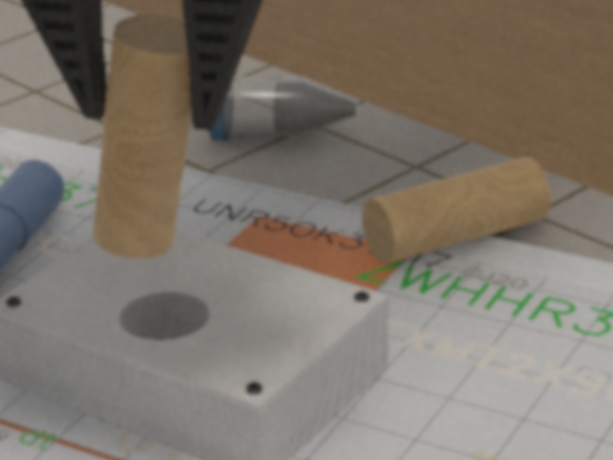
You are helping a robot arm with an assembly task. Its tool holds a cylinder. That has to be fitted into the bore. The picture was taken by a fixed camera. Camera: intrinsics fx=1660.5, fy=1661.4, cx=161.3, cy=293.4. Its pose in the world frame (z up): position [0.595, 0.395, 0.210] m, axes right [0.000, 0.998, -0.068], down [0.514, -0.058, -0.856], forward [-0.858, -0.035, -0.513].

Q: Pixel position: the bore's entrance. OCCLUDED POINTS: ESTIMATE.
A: (164, 315)
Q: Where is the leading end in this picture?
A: (133, 236)
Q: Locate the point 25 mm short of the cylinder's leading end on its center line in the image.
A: (142, 154)
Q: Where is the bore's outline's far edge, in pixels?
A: (162, 292)
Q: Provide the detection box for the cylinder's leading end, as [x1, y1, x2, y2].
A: [92, 214, 173, 259]
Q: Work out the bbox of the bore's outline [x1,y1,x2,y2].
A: [118, 292, 209, 340]
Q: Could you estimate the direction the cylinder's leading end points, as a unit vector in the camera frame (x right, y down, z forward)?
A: [-0.11, 0.82, 0.56]
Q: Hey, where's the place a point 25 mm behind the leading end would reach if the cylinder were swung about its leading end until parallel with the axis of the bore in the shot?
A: (125, 151)
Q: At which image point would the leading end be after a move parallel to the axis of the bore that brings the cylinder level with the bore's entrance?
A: (143, 356)
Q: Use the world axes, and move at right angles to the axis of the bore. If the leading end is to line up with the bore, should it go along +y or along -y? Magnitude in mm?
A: 6 mm +y
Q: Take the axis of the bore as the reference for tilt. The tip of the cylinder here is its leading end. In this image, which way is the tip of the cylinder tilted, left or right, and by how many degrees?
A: Left, 10 degrees
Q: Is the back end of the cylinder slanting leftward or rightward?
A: It slants rightward.
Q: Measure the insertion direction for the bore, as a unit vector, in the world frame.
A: [0.00, 0.00, -1.00]
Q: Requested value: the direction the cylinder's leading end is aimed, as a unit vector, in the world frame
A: [-0.06, -0.18, -0.98]
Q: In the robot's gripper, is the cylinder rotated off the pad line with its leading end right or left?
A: Left
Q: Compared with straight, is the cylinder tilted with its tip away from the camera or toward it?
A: It's tilted with its tip away from the camera.
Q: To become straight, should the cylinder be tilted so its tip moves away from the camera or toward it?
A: It should be tilted so its tip moves toward the camera.
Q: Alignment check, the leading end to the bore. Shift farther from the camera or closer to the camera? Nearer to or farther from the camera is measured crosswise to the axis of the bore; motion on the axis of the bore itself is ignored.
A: Farther
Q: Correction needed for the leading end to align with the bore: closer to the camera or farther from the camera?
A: Farther
